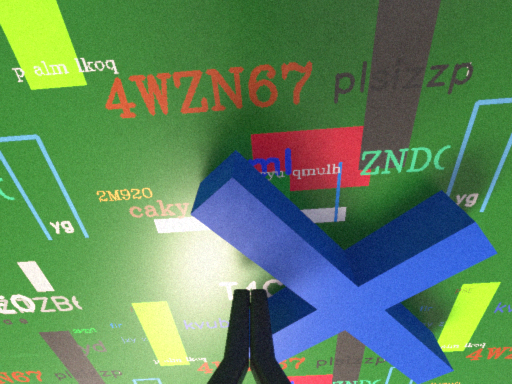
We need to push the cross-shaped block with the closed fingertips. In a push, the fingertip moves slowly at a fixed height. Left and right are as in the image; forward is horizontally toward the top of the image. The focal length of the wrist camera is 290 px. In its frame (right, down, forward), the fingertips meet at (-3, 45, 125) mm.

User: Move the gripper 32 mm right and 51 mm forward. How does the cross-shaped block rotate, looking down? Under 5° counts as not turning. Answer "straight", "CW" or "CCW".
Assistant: CW

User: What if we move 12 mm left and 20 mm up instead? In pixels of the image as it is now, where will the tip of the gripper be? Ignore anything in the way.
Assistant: (218, 341)

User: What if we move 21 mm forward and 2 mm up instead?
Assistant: (249, 265)

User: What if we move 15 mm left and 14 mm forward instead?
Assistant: (212, 274)
